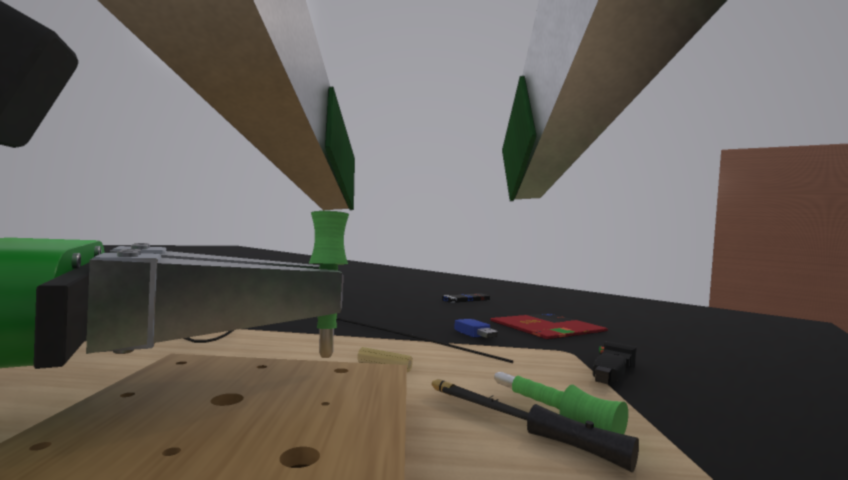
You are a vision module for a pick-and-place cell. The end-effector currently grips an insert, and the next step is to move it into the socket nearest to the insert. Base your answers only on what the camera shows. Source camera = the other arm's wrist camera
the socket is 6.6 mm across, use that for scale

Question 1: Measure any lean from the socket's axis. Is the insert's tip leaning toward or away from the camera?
It's leaning toward the camera.
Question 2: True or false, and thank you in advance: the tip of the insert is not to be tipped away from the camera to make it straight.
False
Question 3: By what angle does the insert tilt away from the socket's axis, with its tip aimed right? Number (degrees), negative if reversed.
2
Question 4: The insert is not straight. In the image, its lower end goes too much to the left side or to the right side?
right
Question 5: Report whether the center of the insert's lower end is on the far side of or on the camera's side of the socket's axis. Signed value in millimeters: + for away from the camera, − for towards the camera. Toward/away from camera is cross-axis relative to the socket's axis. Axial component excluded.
-1.9
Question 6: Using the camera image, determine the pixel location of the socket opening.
(341, 370)
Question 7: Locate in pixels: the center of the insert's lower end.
(325, 357)
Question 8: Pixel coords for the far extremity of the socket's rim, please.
(341, 368)
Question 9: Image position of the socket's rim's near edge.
(341, 373)
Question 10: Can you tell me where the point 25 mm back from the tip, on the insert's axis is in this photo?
(327, 301)
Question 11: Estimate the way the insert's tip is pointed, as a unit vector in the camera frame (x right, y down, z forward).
[-0.01, 1.00, -0.08]
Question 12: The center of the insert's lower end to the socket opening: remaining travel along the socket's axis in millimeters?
6.8 mm
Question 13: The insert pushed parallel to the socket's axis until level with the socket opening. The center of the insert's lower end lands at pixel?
(325, 372)
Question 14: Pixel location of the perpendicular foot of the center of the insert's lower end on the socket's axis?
(342, 355)
